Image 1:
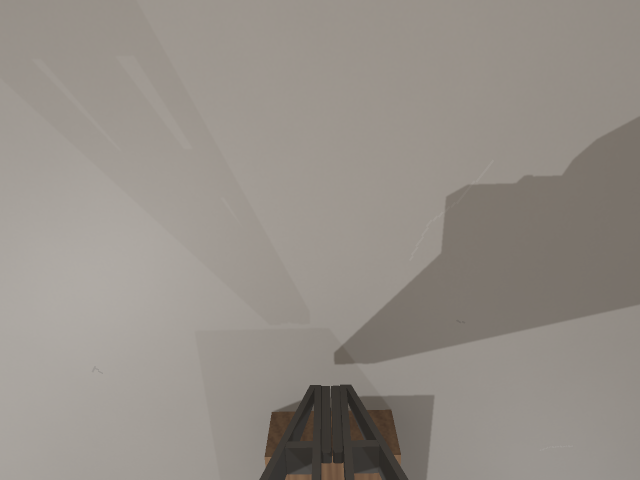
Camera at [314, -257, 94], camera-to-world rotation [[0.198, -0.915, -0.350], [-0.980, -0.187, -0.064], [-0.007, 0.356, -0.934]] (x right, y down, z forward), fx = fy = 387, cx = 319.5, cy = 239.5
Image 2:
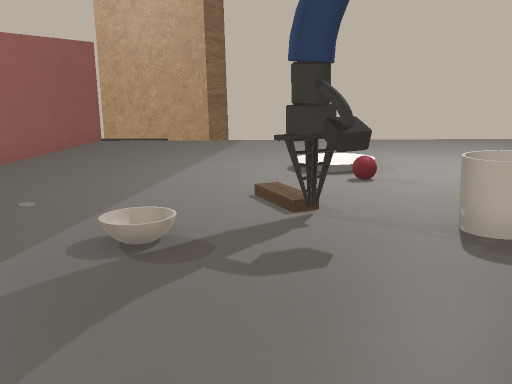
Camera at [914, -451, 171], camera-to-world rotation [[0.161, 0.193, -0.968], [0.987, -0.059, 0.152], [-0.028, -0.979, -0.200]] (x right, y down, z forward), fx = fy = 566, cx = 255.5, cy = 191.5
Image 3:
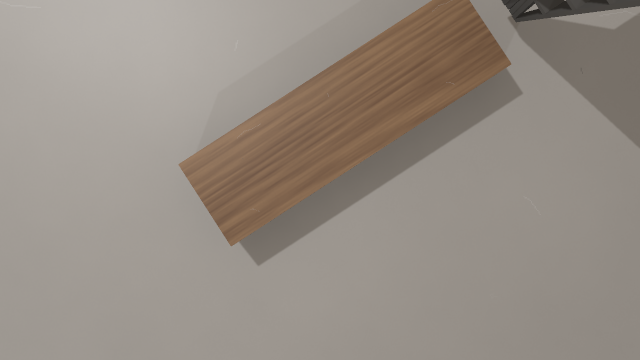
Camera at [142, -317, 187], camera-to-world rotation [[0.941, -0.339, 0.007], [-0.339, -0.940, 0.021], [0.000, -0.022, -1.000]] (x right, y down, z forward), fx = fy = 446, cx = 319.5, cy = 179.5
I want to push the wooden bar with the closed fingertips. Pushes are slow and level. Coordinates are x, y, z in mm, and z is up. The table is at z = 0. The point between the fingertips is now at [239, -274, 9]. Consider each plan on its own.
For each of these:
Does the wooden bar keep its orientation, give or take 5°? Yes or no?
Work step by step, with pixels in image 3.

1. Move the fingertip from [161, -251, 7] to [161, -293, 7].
Center of mass: [344, 117]
Path: [308, 22] to [343, 118]
The line of the push goes through the center of mass.
That leaves almost no lever to turn it.
Answer: Yes

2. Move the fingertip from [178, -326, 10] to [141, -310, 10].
Center of mass: [344, 117]
Path: [412, 181] to [311, 173]
Looking along the push, its line passes 24 mm left of the center of mass.
Pushing on the left turns it clockwise.
Answer: No

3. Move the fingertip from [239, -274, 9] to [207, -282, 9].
Center of mass: [344, 117]
Path: [512, 7] to [443, 52]
The line of the push goes through the center of mass.
That leaves almost no lever to turn it.
Answer: Yes

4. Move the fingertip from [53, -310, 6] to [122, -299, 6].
Center of mass: [344, 117]
Path: [107, 247] to [259, 164]
The line of the push goes through the center of mass.
That leaves almost no lever to turn it.
Answer: Yes
